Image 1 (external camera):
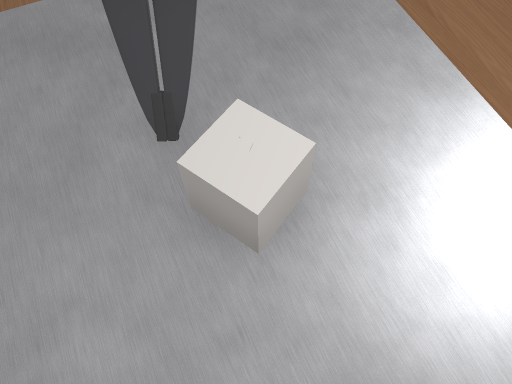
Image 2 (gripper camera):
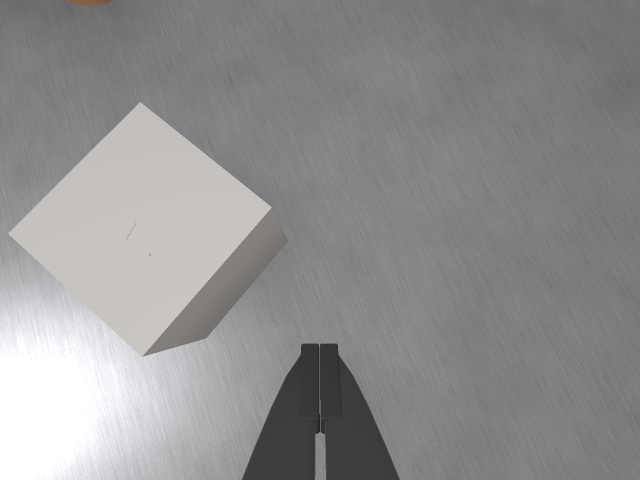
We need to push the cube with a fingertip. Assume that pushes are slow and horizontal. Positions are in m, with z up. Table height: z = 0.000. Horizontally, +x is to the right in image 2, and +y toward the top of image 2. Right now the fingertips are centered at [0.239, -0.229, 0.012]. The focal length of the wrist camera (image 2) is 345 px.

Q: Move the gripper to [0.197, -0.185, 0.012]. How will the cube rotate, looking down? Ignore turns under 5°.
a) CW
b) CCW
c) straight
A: b
